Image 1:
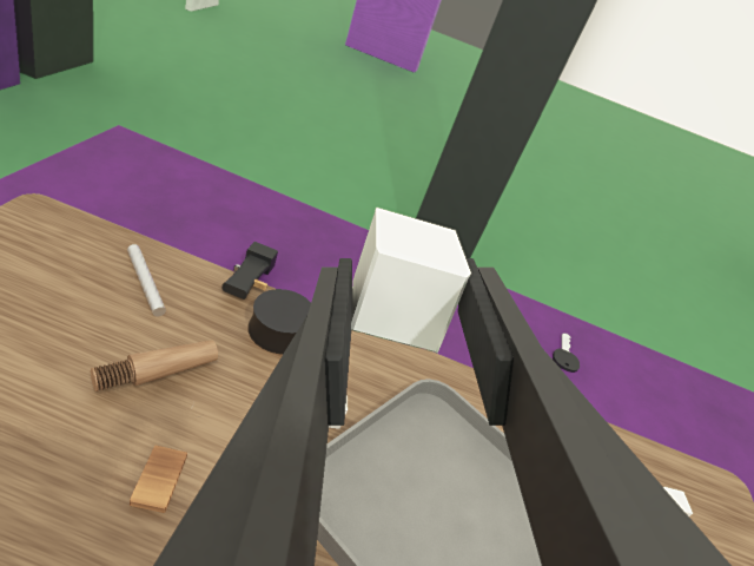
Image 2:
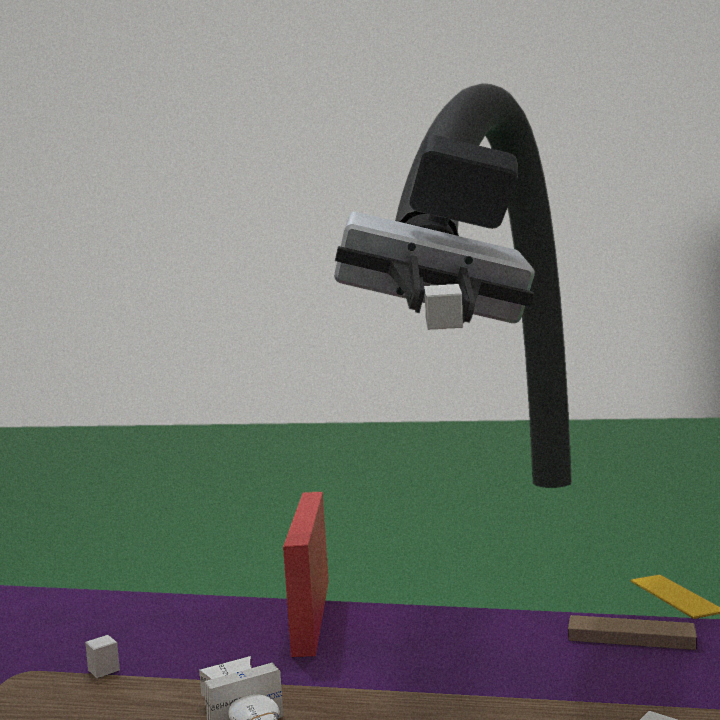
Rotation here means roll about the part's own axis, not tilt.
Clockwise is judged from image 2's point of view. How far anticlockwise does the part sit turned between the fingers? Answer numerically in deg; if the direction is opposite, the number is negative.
17

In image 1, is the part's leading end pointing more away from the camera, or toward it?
Away
